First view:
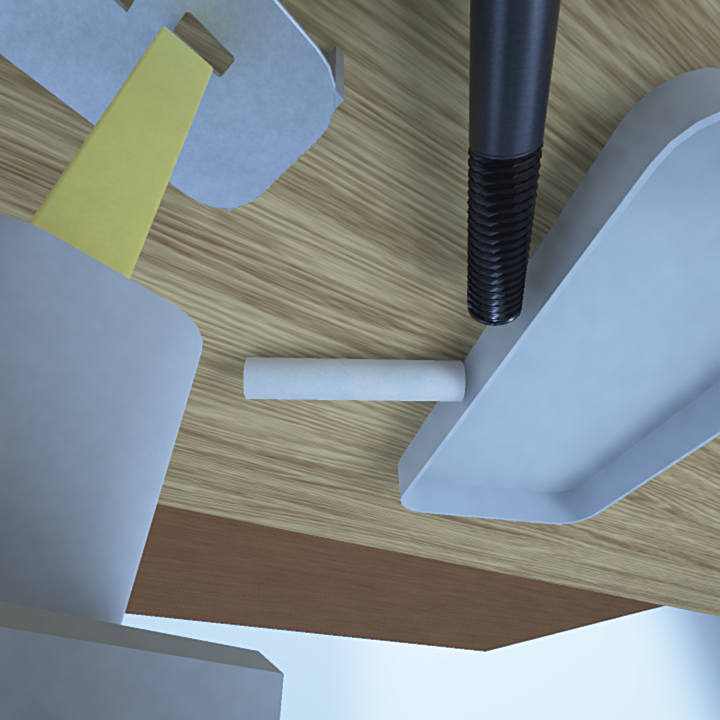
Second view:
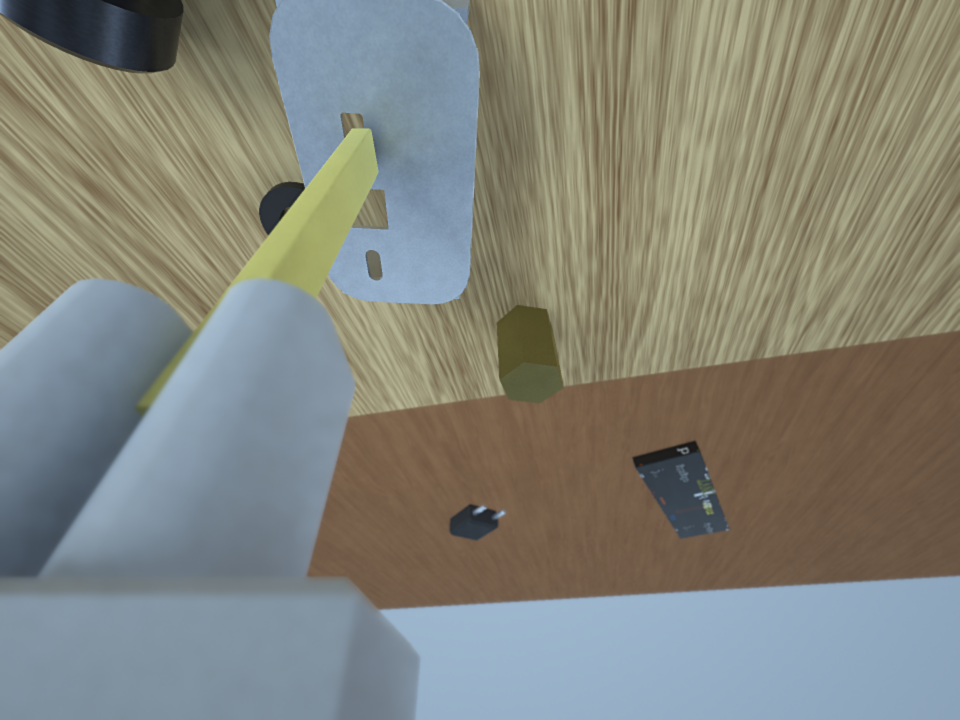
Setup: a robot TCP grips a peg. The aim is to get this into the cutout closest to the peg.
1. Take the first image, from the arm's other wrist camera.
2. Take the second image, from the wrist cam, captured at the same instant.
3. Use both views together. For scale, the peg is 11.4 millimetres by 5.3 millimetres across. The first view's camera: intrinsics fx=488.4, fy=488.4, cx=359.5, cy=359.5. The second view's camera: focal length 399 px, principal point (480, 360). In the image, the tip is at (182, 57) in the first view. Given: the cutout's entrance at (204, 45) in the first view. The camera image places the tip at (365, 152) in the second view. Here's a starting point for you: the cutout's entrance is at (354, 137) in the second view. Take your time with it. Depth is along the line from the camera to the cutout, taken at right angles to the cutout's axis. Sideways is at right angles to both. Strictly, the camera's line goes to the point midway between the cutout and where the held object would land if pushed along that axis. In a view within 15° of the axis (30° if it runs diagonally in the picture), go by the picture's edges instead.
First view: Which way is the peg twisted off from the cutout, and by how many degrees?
Counterclockwise, 3°
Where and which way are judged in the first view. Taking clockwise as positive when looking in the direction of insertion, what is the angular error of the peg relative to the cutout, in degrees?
-3°
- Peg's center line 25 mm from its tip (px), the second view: (341, 190)
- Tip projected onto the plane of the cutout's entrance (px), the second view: (368, 146)
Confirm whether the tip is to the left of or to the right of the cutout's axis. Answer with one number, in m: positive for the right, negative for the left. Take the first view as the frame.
-0.0023
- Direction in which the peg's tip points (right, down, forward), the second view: [0.01, -0.71, 0.70]
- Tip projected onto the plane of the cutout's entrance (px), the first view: (187, 50)
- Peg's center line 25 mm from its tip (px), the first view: (155, 110)
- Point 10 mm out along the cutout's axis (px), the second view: (346, 151)
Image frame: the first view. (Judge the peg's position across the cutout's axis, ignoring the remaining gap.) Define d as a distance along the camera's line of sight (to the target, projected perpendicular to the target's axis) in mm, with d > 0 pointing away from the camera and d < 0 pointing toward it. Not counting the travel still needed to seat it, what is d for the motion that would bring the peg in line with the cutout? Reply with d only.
-3.2
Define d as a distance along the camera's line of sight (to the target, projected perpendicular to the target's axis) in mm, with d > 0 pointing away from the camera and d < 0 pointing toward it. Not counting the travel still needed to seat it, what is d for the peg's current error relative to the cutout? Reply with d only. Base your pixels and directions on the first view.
3.2
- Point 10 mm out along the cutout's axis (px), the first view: (195, 63)
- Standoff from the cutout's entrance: 0.0043 m
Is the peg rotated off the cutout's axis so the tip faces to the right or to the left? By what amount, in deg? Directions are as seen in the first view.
1° left
